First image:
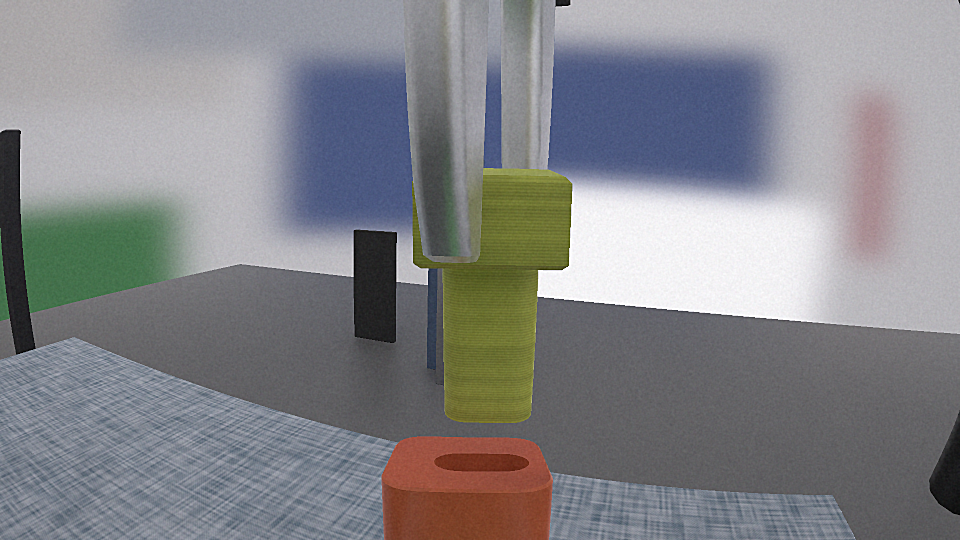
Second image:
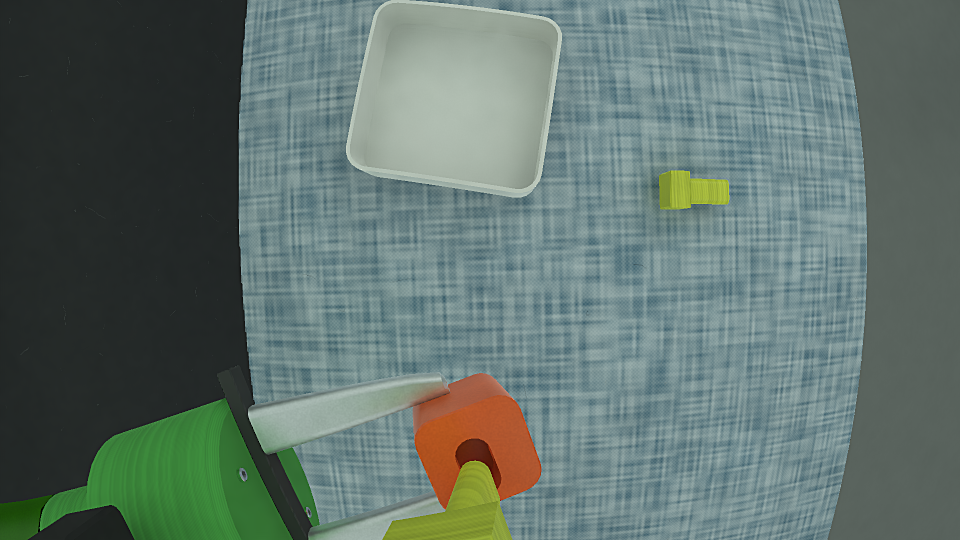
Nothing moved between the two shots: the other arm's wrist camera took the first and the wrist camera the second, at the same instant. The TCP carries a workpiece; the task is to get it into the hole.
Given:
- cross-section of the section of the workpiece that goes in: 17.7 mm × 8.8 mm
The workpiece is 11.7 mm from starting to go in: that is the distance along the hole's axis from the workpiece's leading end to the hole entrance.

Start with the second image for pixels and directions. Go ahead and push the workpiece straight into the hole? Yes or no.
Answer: No. Swing the workpiece's back end 16 degrees right, pivoting on its leading end. Turn it 2 degrees counterclockwise, as seen from its back end. Move the workpiece 1.7 mm right and 1.1 mm closer to the camera. Then guide it straight in.

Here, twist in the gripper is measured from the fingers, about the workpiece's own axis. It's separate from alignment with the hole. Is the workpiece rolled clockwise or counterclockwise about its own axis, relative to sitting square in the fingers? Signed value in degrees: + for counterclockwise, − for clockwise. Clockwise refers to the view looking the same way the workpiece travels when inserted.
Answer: 20

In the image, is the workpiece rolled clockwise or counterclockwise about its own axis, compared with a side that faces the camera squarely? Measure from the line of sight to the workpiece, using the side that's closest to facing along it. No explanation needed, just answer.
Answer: counterclockwise
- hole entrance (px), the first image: (481, 462)
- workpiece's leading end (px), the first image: (487, 411)
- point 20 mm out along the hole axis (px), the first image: (483, 370)
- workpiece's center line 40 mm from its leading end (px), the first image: (491, 215)
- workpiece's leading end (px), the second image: (480, 487)
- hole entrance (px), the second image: (478, 467)
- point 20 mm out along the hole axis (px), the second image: (489, 493)
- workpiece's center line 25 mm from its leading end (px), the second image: (467, 534)
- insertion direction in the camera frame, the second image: [-0.15, 0.02, 0.99]
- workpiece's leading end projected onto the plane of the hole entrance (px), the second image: (474, 472)
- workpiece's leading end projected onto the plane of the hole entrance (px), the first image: (486, 464)

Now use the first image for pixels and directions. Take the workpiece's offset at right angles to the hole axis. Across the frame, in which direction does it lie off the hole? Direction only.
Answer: right

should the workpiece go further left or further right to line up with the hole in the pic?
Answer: further left
